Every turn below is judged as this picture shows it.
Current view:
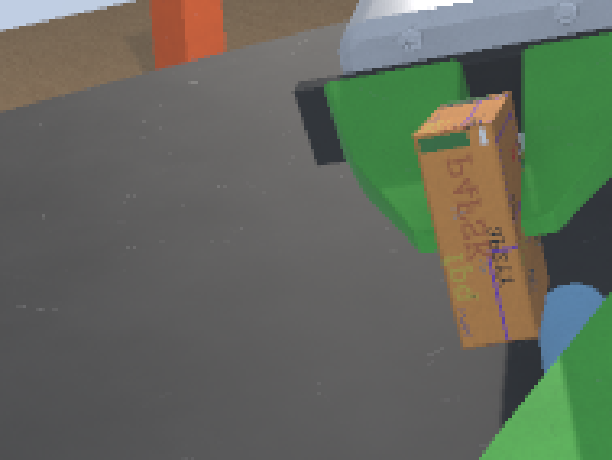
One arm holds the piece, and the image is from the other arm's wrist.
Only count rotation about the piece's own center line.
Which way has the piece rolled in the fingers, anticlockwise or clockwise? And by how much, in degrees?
0 degrees
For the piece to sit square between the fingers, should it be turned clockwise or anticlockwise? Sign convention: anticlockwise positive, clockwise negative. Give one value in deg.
0
